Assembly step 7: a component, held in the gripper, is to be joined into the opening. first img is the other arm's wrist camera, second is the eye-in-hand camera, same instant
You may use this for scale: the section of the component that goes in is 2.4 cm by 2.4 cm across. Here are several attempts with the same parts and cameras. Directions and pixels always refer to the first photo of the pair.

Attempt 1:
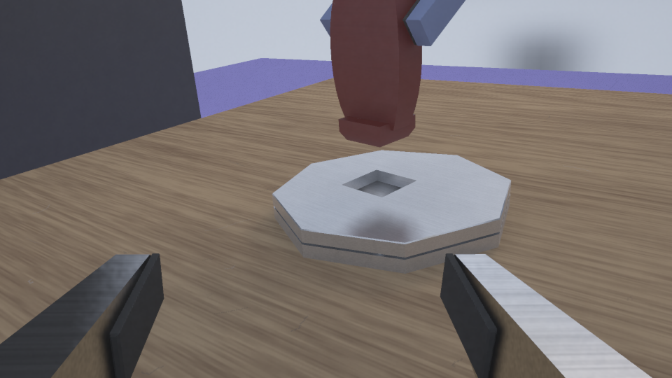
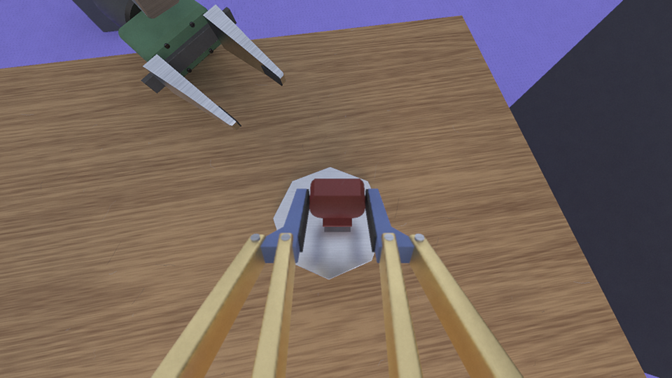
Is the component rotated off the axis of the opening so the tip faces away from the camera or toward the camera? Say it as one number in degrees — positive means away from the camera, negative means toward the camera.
0
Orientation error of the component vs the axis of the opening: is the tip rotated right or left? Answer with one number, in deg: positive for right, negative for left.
0
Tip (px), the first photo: (377, 138)
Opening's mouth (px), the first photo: (379, 182)
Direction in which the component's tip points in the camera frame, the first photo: [0.06, 0.92, 0.38]

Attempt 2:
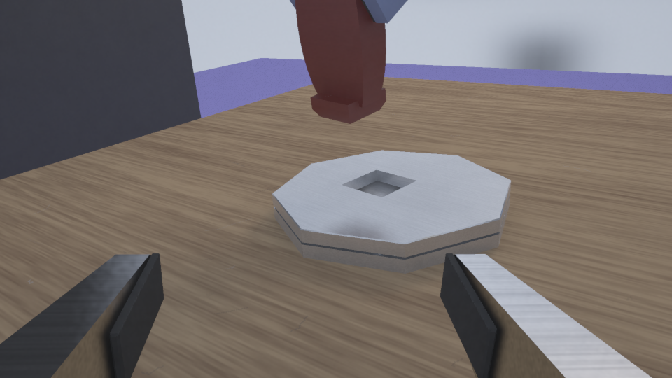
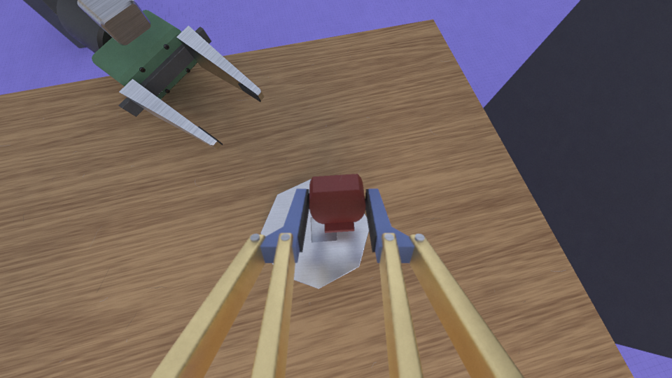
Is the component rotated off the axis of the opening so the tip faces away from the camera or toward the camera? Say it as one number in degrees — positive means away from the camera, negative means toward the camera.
6
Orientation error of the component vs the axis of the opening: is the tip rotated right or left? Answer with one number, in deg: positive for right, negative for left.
3
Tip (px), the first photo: (350, 113)
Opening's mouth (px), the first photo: (379, 182)
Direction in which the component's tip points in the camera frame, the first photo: [0.13, 0.87, 0.47]

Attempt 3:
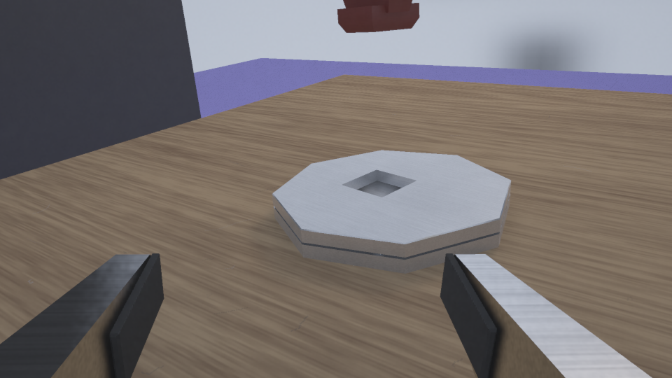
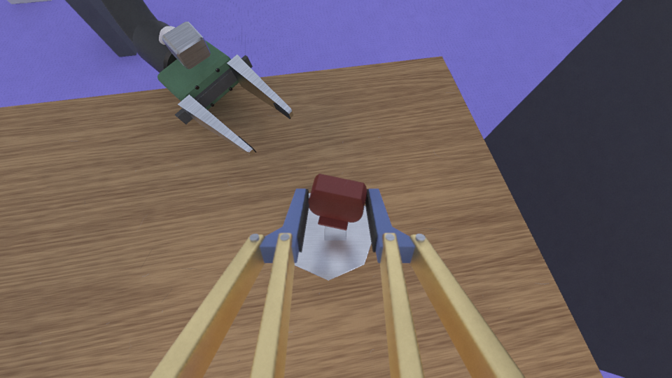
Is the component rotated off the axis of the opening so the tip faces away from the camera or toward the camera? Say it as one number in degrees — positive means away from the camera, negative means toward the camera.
-4
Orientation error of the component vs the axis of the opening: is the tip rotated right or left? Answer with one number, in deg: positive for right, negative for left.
1
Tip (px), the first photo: (378, 30)
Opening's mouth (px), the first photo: (379, 182)
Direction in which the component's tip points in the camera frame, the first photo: [0.07, 0.94, 0.32]

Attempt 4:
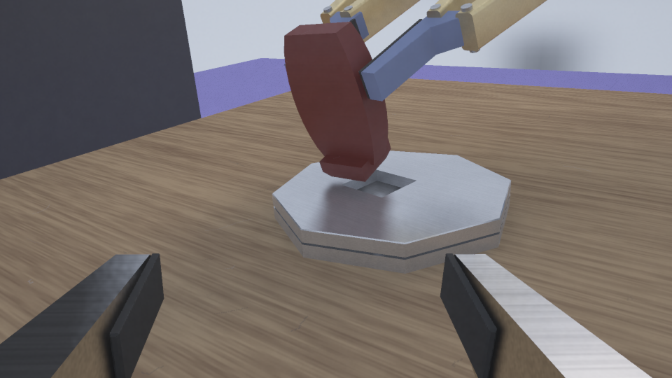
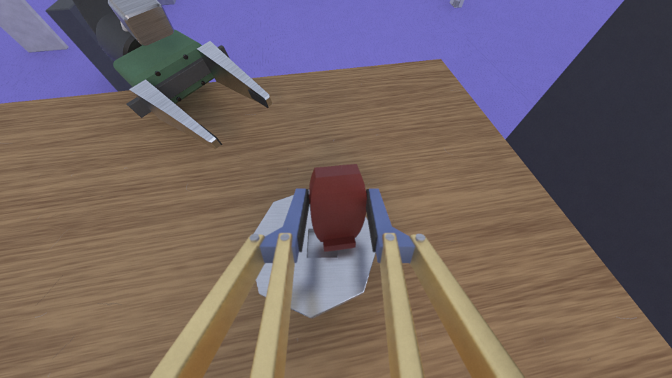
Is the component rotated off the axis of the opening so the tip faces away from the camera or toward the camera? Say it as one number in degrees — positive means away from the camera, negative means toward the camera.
13
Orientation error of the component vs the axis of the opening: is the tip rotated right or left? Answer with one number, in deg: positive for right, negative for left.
12
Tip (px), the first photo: (359, 167)
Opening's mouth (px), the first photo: (379, 182)
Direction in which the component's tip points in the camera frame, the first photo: [0.27, 0.79, 0.55]

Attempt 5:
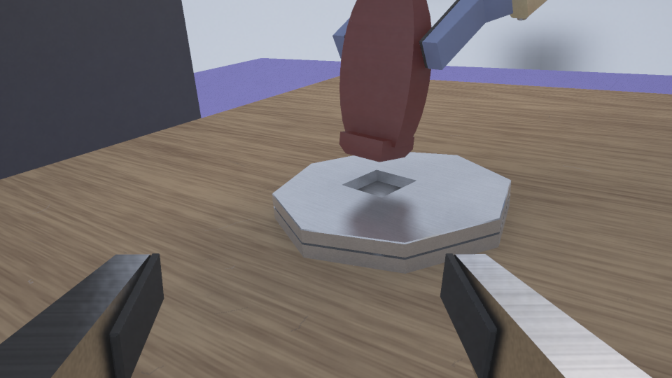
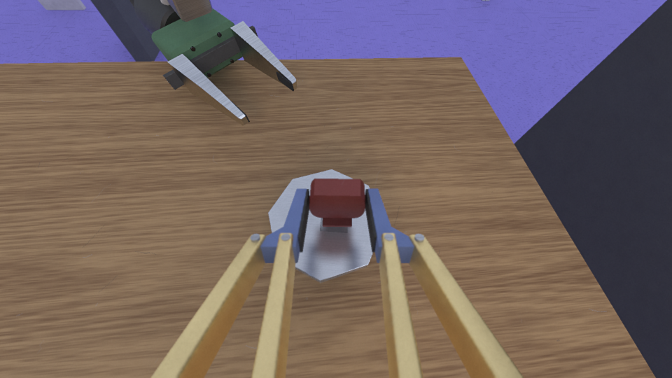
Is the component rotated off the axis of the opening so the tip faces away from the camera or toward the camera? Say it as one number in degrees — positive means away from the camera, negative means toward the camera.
-7
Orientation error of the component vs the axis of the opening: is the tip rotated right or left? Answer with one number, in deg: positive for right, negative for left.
-8
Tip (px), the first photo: (375, 155)
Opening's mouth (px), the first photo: (379, 182)
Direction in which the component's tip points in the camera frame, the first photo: [-0.08, 0.96, 0.28]

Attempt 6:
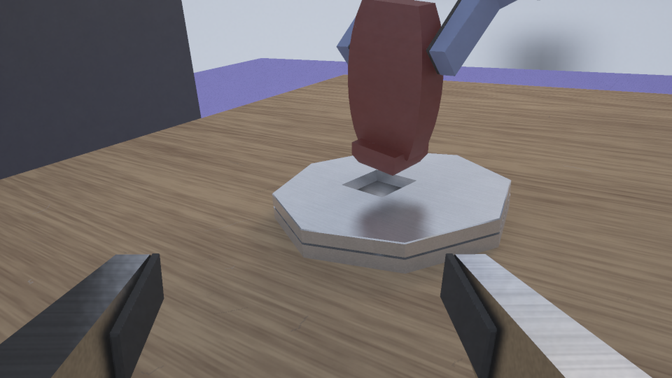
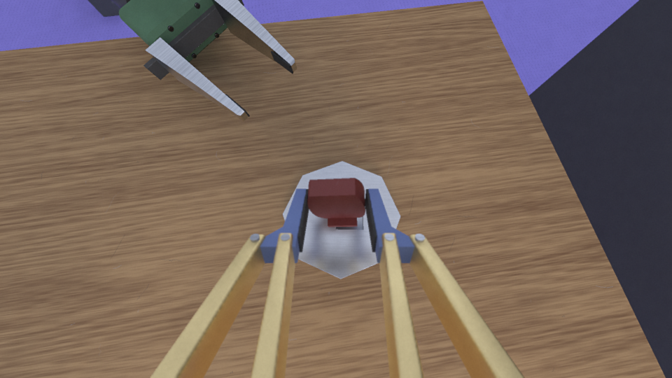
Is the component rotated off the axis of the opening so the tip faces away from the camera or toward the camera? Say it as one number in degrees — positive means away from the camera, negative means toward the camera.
6
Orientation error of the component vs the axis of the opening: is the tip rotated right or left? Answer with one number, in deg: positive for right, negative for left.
-4
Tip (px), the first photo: (389, 162)
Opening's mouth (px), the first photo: (379, 182)
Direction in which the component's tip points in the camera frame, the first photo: [0.00, 0.88, 0.48]
